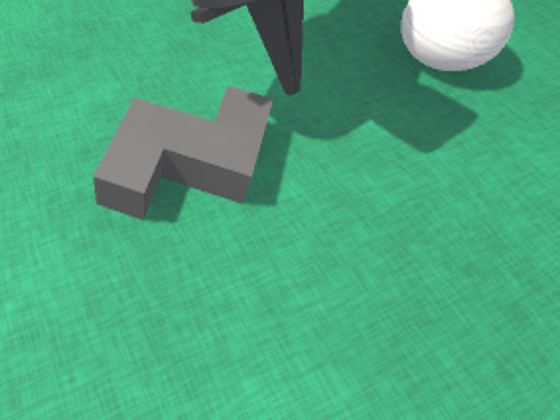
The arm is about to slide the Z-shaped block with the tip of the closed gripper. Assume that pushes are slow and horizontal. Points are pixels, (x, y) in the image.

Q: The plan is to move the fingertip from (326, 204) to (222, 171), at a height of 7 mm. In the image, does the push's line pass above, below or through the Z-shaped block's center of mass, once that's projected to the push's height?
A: Through it

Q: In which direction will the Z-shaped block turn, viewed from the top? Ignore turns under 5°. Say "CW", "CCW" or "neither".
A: neither
